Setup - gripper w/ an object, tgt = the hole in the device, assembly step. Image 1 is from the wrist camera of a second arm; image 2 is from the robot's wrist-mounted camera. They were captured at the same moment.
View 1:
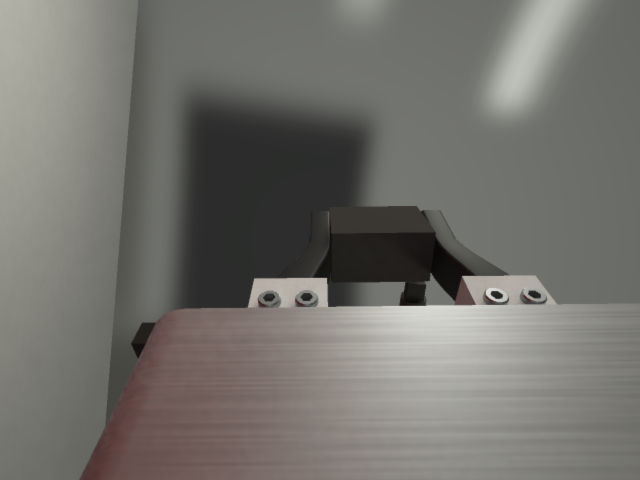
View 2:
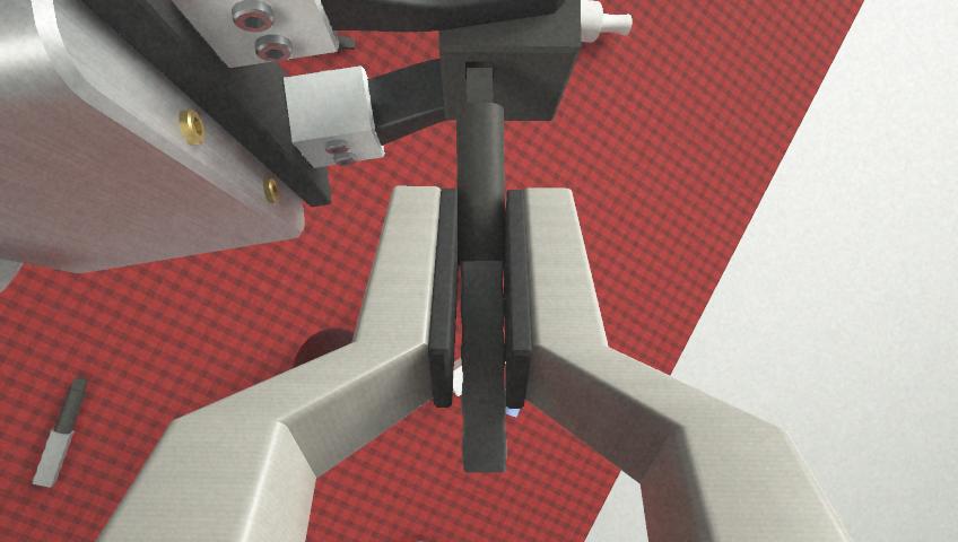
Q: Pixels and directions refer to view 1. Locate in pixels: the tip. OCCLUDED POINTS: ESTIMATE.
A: (416, 281)

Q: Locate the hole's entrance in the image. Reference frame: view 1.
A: (401, 272)

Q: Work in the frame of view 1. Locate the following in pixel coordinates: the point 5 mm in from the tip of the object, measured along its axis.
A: (413, 294)

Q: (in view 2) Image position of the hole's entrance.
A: (479, 70)

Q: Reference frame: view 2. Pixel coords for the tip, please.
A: (479, 75)

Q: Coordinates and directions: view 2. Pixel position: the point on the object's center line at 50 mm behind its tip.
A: (483, 401)

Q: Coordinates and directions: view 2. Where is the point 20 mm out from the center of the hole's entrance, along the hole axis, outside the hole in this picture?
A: (479, 189)

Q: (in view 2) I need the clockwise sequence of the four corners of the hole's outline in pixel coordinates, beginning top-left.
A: (465, 61), (495, 61), (493, 79), (465, 79)

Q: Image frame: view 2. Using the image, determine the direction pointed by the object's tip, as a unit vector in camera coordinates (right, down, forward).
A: [-0.01, -1.00, 0.09]

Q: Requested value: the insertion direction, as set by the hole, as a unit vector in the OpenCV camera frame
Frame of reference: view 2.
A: [0.00, -0.99, 0.13]

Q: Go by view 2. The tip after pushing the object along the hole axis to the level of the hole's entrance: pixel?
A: (479, 56)

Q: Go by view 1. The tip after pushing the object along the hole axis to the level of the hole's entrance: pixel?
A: (417, 272)

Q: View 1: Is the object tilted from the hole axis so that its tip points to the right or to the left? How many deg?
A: right, 2°

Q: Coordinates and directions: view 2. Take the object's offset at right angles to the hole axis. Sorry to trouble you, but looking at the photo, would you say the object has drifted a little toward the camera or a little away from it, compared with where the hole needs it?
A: toward

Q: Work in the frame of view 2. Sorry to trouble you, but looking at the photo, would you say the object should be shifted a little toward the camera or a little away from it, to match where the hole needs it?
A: away

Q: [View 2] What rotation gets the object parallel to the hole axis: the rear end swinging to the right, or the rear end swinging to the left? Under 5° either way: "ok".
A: ok

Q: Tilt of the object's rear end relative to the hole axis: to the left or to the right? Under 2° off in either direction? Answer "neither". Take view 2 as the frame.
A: neither
